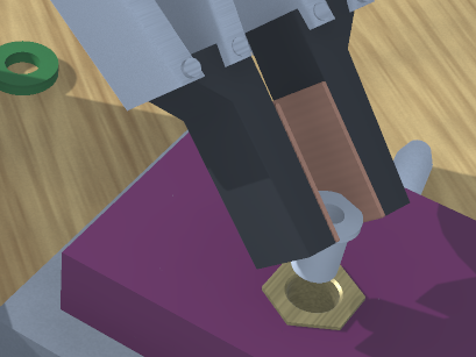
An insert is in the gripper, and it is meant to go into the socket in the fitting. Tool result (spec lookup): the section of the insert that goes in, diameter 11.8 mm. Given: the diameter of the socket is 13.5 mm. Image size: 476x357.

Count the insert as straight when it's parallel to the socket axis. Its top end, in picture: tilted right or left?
right

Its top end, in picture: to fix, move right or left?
left

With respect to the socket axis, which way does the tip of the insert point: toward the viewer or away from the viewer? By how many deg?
0°

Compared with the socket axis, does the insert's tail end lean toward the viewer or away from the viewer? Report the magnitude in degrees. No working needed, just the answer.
0°

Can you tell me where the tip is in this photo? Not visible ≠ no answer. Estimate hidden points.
(314, 265)

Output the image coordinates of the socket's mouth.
(313, 291)

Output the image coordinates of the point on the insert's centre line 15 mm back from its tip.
(327, 224)

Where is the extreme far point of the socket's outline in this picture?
(316, 273)

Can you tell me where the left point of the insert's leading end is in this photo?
(291, 259)

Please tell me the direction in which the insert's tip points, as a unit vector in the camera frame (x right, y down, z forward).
[-0.09, 0.74, 0.67]

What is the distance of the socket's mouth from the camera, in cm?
40.2 cm

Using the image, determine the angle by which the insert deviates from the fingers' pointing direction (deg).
51°

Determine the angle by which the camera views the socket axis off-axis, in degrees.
44°

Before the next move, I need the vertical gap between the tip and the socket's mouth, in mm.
9.4 mm

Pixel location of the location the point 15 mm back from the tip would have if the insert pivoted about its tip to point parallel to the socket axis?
(322, 222)

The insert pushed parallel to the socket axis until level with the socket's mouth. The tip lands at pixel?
(309, 291)
